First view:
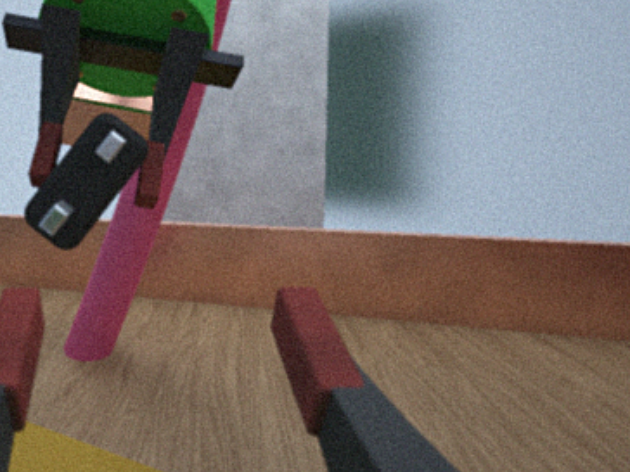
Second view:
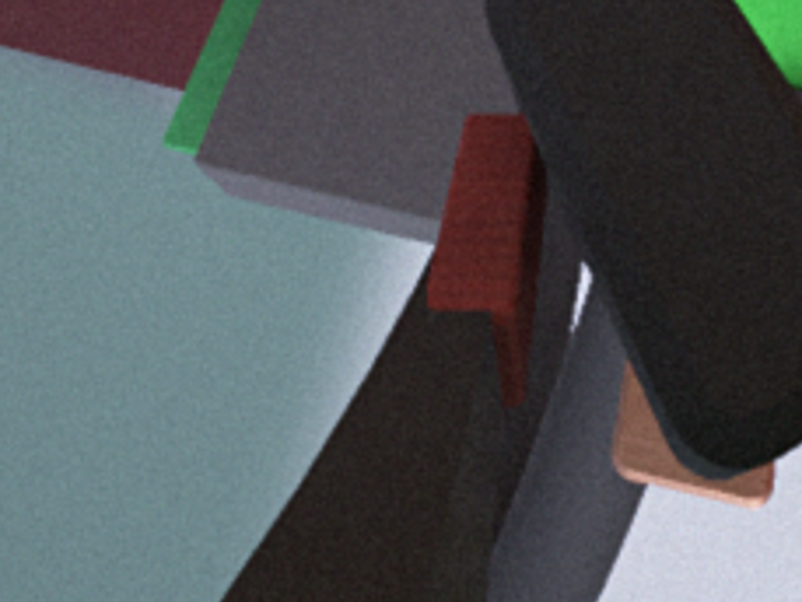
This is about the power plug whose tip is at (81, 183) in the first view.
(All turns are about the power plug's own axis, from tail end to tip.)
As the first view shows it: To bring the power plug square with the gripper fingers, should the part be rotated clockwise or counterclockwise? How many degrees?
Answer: 27° counterclockwise
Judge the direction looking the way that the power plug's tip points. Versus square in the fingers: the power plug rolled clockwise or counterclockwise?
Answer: Counterclockwise
